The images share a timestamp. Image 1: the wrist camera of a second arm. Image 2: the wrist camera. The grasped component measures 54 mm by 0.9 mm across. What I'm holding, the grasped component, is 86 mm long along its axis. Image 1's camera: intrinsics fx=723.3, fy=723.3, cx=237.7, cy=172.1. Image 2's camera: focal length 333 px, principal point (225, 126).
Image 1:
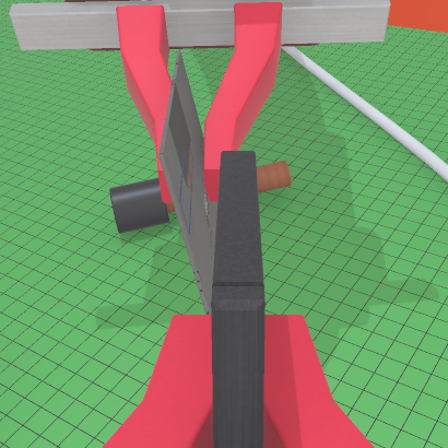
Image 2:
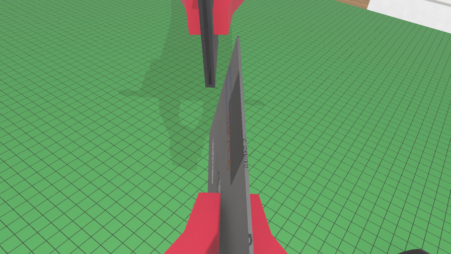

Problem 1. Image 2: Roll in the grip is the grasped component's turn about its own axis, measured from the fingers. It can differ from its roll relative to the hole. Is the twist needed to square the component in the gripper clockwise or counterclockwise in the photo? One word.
counterclockwise
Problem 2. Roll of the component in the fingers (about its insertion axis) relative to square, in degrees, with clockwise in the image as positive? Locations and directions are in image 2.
12°
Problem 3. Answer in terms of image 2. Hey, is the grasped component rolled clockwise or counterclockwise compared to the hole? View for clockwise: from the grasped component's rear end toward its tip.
Clockwise
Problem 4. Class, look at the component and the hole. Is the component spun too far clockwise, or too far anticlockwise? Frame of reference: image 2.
clockwise
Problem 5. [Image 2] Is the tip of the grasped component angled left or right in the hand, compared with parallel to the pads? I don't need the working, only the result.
Left
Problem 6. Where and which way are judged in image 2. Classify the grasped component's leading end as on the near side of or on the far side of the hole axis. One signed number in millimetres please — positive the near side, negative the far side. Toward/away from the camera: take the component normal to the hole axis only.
-6.6
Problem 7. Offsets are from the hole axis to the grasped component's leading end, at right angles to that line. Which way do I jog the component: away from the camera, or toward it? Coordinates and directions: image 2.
toward
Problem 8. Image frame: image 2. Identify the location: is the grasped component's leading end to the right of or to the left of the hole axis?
Right
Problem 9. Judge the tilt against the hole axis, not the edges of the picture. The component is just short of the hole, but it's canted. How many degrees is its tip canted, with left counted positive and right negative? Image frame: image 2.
+2°
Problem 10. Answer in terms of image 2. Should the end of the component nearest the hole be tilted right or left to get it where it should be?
right
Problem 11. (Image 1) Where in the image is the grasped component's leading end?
(199, 284)
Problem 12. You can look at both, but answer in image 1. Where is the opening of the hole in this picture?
(238, 328)
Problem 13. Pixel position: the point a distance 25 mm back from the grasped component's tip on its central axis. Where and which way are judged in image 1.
(200, 226)
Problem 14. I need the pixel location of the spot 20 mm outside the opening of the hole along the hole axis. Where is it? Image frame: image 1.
(238, 264)
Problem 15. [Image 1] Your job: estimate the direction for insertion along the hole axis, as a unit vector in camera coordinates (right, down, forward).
[0.00, 0.37, -0.93]
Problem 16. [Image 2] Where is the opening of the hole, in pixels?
(206, 38)
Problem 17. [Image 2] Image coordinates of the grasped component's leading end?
(222, 92)
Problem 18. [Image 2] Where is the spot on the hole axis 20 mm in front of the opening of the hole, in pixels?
(203, 68)
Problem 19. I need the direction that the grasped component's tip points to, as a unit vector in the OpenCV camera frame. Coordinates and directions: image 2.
[-0.01, -0.76, 0.64]
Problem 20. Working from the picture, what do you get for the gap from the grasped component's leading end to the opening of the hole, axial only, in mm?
25.6
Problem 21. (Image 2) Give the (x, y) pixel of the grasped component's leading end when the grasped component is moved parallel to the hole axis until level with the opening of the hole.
(224, 52)
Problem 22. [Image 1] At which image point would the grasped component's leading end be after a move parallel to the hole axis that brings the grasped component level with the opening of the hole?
(191, 368)
